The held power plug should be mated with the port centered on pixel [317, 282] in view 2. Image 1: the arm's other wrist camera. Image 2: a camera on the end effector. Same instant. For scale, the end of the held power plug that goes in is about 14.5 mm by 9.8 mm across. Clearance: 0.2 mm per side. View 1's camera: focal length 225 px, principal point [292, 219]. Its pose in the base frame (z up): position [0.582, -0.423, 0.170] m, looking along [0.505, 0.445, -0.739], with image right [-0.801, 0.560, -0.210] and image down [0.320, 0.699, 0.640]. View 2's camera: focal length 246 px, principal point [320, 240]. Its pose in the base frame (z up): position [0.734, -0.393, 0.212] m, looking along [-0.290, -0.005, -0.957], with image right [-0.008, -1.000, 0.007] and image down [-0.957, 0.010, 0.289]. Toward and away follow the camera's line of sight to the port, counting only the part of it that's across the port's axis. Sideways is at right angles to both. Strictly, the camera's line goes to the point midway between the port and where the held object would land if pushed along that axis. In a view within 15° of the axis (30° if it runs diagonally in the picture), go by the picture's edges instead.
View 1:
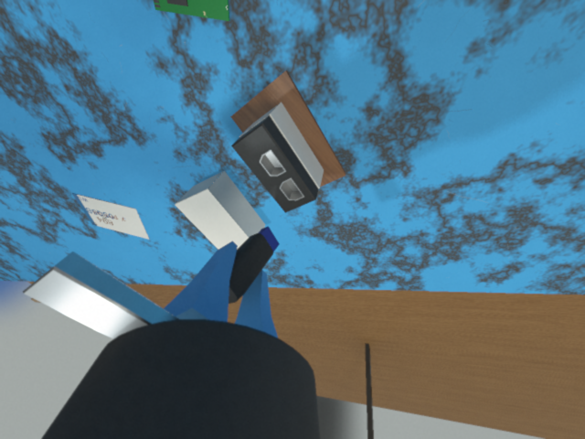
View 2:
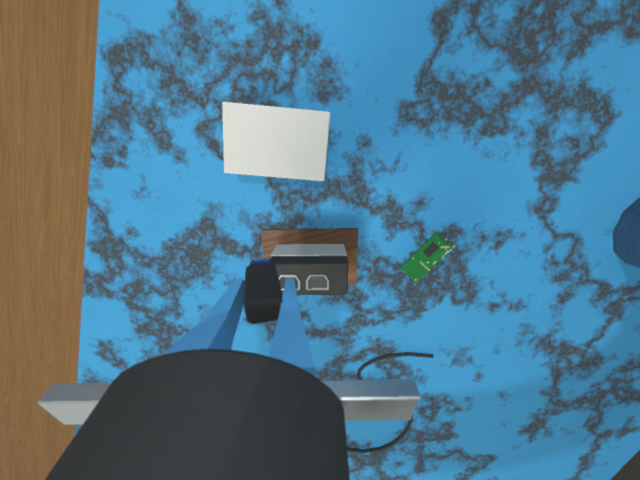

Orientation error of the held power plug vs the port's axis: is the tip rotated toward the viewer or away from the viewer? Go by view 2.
Away
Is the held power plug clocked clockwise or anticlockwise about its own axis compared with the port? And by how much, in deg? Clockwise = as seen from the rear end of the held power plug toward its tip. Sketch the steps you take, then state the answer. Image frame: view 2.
Across its tip, its midline runs from [248, 267] to [272, 264]
Matched to the port, that would run from [248, 267] to [272, 264]
So it's rolled about 0°
Final answer: 0°
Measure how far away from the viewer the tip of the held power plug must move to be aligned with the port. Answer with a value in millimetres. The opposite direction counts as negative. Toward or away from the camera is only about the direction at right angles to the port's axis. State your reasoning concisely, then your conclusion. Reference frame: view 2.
View 2: tip at [260, 266], port at [317, 282]
View 1: tip at [268, 237], port at [271, 164]
Let g be the gap along the axis, d the offset away from view 2's camera, and s the offset to the right in view 2
s ≈ -39.6 mm
In view 2 it looks -9.8 mm out along the axis: 0.45 g + 0.87 d + 0.22 s = -9.8
In view 1 it looks 41.1 mm out along the axis: 0.53 g - 0.66 d - 0.53 s = 41.1
Solving: g = 22.1 mm, d = -12.7 mm
Final answer: 12.7
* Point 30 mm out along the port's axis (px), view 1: [255, 191]
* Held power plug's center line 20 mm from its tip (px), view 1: [254, 254]
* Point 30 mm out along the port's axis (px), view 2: [317, 304]
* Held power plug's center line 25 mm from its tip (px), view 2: [262, 284]
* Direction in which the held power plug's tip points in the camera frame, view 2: [-0.26, -0.28, 0.92]
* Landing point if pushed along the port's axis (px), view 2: [267, 254]
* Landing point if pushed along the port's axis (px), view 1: [277, 216]
